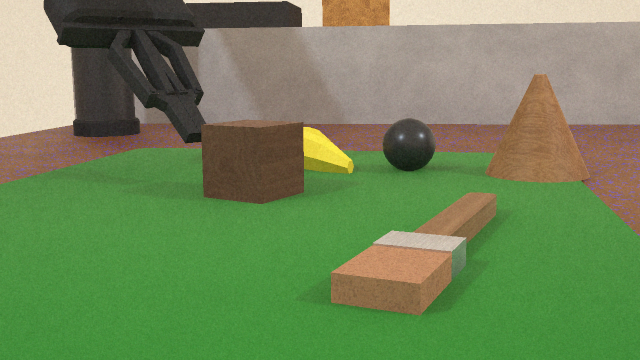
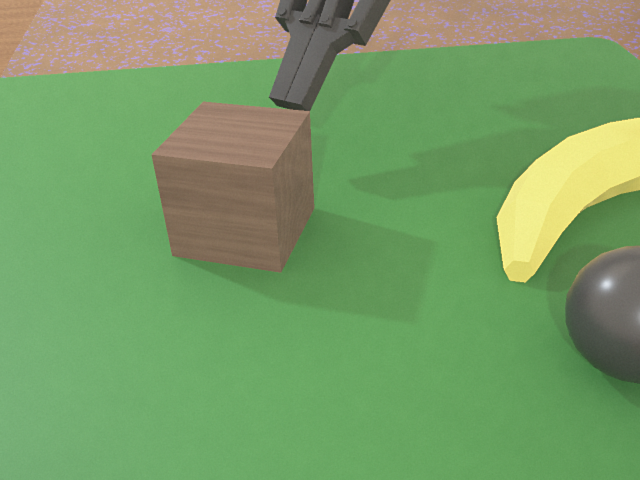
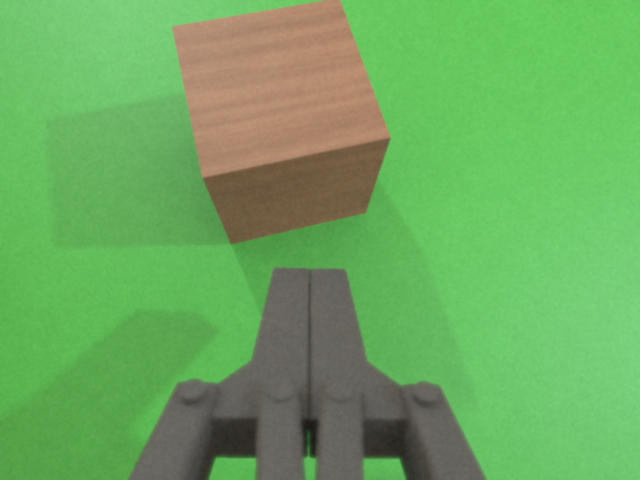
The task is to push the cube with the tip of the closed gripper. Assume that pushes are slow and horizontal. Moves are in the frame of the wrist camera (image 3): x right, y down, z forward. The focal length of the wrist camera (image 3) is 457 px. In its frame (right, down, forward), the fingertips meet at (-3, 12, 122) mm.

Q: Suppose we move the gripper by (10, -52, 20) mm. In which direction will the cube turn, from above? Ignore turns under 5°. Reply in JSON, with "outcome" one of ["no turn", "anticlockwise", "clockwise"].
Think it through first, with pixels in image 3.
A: The push goes from (309, 284) to (342, 109).
In image 3, it goes mostly up.
The center of mass is at (280, 131). Projected to the push's height, it's at (279, 108).
The push's line passes right of the center of mass.
Pushing up, right of the center of mass, turns it counterclockwise.
Answer: {"outcome": "anticlockwise"}

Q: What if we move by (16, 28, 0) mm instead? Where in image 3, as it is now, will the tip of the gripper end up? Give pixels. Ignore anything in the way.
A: (371, 389)
